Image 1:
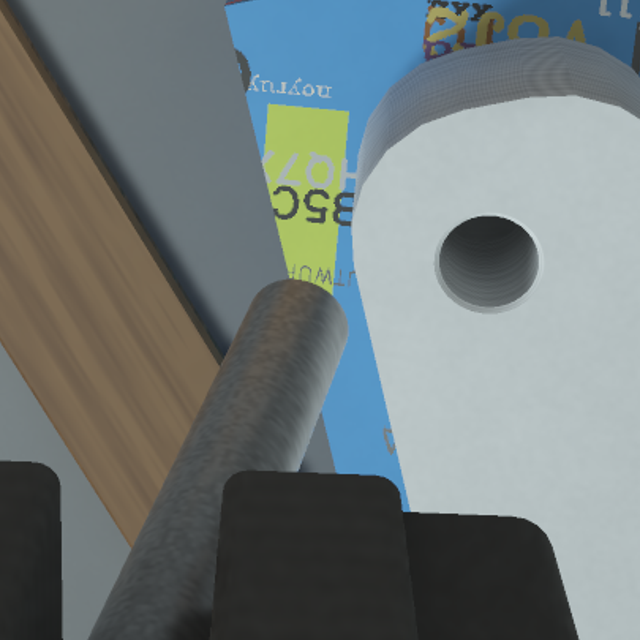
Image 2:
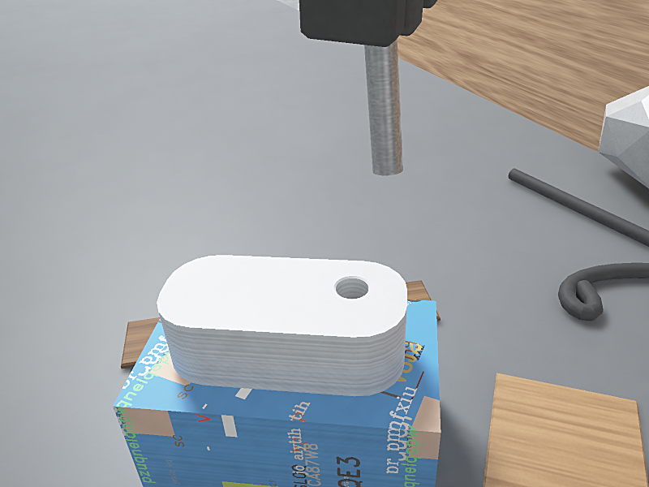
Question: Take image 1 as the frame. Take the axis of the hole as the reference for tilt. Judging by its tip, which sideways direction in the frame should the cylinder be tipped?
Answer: Left
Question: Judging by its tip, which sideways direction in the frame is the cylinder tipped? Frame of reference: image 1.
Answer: Right
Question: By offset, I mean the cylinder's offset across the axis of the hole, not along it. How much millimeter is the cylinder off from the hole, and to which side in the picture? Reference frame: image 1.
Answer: 13.1 mm to the left
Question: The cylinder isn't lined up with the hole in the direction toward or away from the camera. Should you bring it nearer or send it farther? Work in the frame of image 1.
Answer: Farther
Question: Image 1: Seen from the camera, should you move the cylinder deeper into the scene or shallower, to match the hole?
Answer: Deeper
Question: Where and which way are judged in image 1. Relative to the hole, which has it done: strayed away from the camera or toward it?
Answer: toward
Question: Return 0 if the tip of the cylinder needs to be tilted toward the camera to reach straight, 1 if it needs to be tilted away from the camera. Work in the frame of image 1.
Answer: 1
